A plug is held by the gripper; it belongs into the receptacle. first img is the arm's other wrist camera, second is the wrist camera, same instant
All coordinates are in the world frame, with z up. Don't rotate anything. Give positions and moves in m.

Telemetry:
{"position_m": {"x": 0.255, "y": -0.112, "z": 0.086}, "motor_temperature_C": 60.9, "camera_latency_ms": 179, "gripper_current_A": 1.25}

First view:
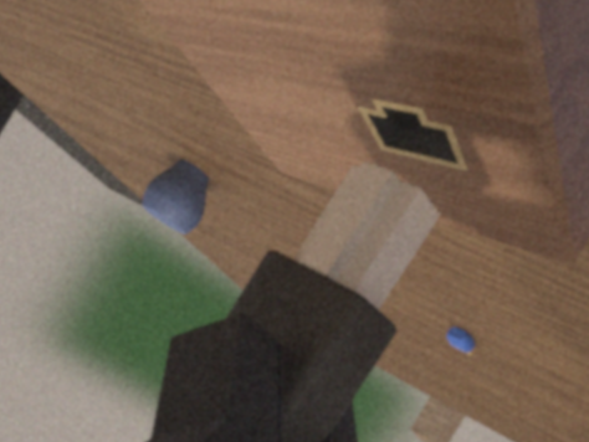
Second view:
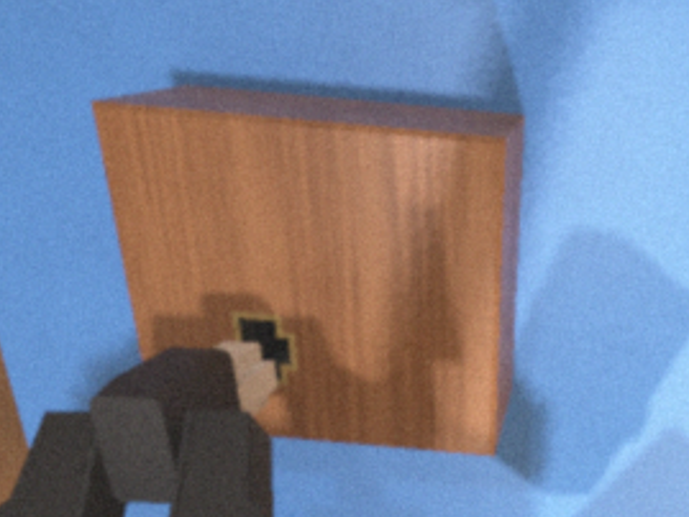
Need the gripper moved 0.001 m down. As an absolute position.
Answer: {"x": 0.255, "y": -0.112, "z": 0.085}

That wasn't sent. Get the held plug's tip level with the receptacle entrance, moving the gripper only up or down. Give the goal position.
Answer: {"x": 0.255, "y": -0.112, "z": 0.079}
